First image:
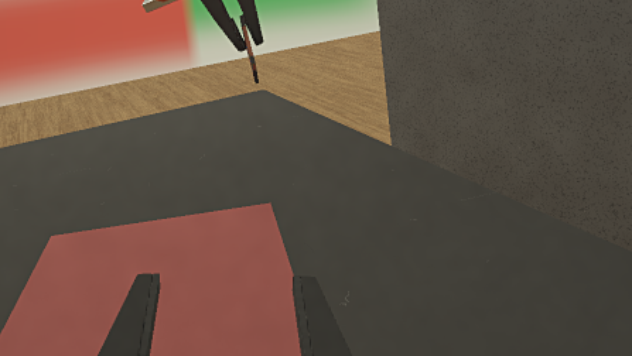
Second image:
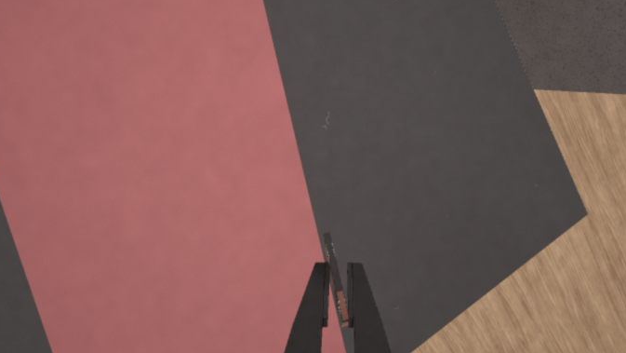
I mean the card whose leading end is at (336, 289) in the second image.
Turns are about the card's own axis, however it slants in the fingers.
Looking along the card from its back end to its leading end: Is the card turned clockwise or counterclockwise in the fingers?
Counterclockwise
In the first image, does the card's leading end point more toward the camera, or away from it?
Toward
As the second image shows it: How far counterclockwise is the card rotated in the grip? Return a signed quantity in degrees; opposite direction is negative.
+15
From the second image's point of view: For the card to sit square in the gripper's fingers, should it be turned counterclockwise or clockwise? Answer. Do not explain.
Clockwise
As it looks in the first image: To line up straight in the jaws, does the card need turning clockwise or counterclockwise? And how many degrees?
Counterclockwise, 15°
